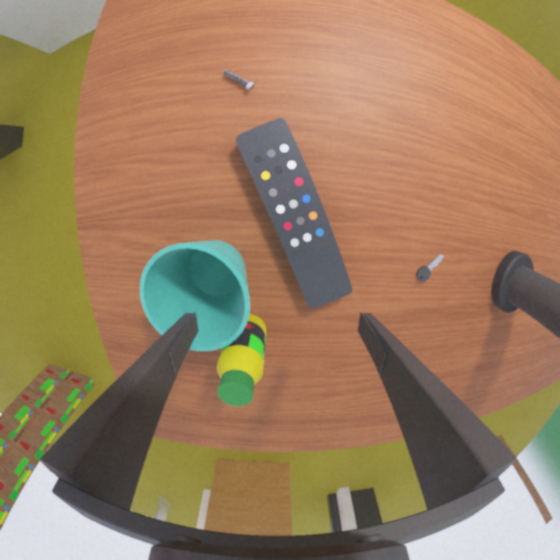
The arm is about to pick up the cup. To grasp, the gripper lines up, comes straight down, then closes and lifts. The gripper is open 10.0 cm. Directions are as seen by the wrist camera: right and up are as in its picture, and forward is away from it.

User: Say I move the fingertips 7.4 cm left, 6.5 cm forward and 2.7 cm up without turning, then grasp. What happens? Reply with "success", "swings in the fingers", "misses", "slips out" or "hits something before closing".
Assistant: hits something before closing

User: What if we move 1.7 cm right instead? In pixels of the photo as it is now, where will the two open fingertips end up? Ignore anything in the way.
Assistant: (223, 322) and (382, 320)

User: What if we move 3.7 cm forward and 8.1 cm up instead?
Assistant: (214, 209) and (342, 209)

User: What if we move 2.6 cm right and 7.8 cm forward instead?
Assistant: (252, 308) and (359, 307)

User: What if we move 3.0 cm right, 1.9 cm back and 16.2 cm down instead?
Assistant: (253, 521) and (377, 511)

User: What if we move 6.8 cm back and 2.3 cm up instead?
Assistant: (136, 286) and (417, 286)

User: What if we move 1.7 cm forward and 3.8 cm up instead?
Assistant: (204, 261) and (351, 261)

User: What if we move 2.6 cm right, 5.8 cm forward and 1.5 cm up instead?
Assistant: (249, 293) and (366, 292)

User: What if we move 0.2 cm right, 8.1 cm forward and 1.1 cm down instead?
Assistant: (227, 319) and (333, 319)
